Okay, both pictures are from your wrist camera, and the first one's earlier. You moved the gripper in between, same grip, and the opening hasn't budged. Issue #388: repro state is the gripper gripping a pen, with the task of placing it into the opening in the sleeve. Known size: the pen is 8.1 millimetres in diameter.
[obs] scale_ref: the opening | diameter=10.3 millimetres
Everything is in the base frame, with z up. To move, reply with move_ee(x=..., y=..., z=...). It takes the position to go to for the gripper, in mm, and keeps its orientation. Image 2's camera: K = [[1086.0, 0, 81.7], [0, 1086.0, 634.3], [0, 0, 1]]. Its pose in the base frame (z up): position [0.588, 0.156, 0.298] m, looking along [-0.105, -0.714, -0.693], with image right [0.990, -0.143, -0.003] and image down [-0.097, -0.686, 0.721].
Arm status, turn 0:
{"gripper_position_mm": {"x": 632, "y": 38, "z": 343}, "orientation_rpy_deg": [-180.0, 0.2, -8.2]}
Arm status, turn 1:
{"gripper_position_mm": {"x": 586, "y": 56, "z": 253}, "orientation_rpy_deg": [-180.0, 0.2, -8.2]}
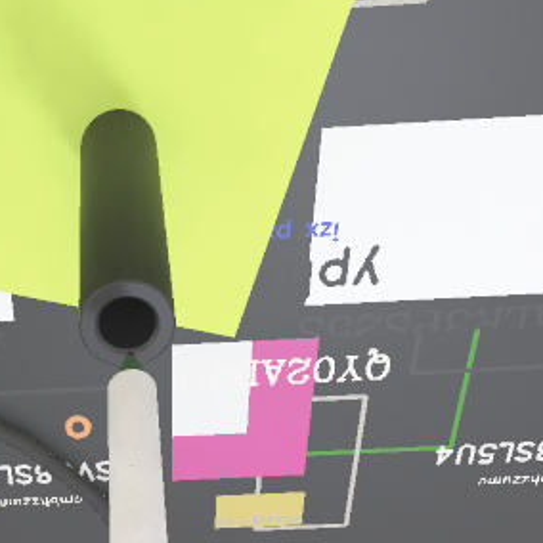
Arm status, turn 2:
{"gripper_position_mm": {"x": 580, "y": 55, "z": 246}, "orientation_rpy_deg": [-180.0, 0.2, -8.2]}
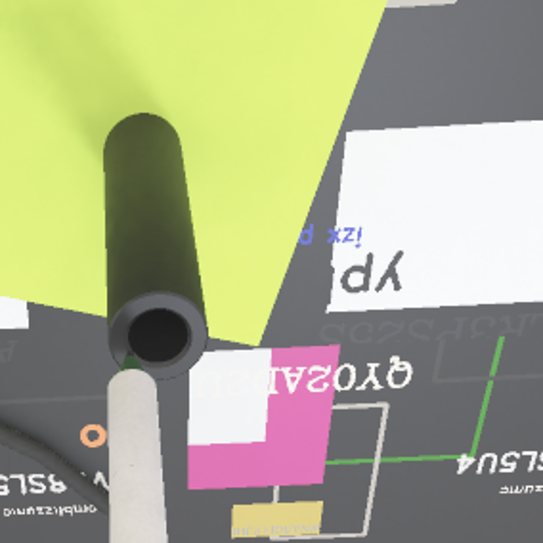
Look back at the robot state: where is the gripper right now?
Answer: {"x": 580, "y": 55, "z": 246}

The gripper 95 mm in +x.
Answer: move_ee(x=675, y=55, z=246)

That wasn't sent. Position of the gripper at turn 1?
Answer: {"x": 586, "y": 56, "z": 253}
